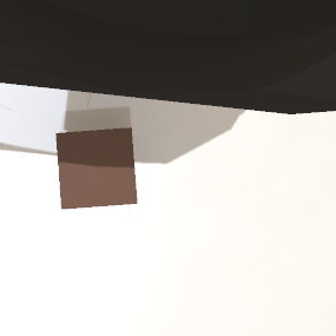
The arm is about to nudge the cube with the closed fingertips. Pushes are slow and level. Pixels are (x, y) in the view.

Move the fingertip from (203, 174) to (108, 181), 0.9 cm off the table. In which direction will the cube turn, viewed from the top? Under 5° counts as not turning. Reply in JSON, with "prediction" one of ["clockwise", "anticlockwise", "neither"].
{"prediction": "clockwise"}
